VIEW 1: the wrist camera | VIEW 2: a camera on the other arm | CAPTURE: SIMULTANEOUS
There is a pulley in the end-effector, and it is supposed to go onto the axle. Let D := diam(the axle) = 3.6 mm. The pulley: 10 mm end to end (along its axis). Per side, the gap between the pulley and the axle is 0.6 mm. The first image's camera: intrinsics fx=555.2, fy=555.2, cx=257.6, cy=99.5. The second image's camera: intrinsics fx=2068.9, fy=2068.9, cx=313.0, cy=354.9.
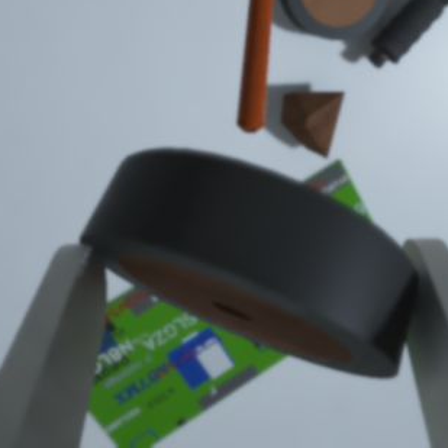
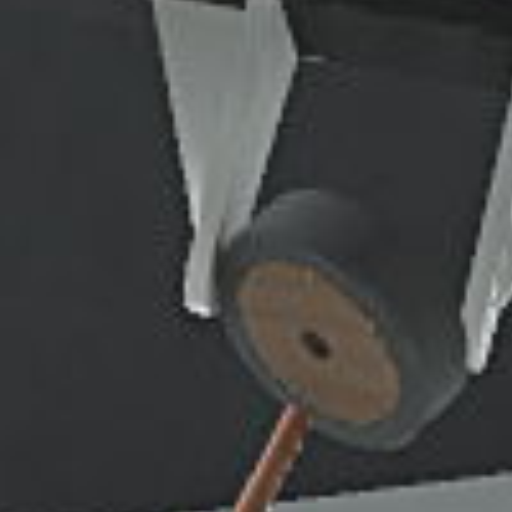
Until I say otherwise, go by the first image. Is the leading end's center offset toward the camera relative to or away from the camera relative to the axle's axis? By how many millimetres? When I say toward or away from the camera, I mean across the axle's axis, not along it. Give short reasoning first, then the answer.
The first image: leading end at (263, 227), axle at (249, 129)
The second image: leading end at (315, 344), axle at (300, 411)
Let g be the gap along the axis, d the offset away from the first image's camera, and s the offset to the right in the first image
s ≈ 2.6 mm
In the first image it looks 11.1 mm out along the axis: 0.89 g + 0.46 d - 0.01 s = 11.1
In the second image it looks 8.8 mm out along the axis: 0.8 g - 0.57 d - 0.2 s = 8.8
Solving: g = 12.1 mm, d = 0.7 mm
Final answer: away, 0.7 mm
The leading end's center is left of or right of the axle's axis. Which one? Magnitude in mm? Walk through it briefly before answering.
Leading end at (263, 227), axle at (249, 129)
Gap along the axis ≈ 12.2 mm
Pushed straight on, it lands at (270, 134)
Its miss has a component of 20.7 px right
Scale that way ≈ 7.89 px/mm
Offset = 20.7 / 7.89 = 2.6 mm
Final answer: right, 2.6 mm
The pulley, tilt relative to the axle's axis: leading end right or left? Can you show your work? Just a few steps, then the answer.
Leading end at (263, 227)
10 mm back along its center line: (230, 312)
If it were straight, that would be at (257, 318)
The difference has a component of 27.1 px left
At about 9.33 px/mm, that's 27.1 / 9.33 = 2.9 mm
Its rear end leans asin(2.9 / 10) = 17° that way, so its leading end points right
Final answer: right
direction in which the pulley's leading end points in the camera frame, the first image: [0.36, -0.80, 0.48]
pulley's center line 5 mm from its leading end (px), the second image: (338, 322)
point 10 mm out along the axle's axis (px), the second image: (327, 357)
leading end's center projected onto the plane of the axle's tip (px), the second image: (281, 410)
